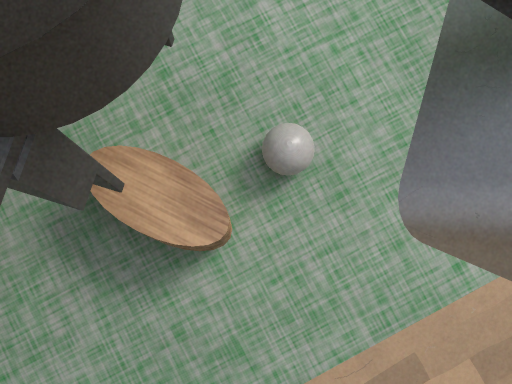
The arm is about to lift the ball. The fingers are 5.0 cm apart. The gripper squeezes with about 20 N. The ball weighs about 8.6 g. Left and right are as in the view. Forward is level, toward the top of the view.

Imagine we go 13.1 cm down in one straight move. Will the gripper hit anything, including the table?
Yes
